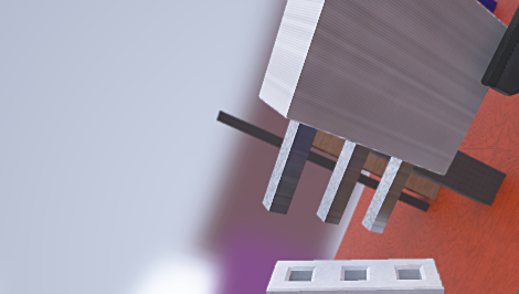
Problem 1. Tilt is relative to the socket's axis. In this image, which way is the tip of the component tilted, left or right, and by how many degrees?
Left, 24 degrees
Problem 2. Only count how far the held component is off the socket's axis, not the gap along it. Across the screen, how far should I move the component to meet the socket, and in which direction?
5.4 mm to the right
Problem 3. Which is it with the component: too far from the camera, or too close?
Too far from the camera, 1.1 mm.
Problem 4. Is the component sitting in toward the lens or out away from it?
out
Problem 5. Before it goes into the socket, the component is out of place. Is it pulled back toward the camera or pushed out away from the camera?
Pushed out
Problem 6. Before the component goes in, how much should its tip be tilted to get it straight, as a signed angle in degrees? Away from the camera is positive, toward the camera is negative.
+4°
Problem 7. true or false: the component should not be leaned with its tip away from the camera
false
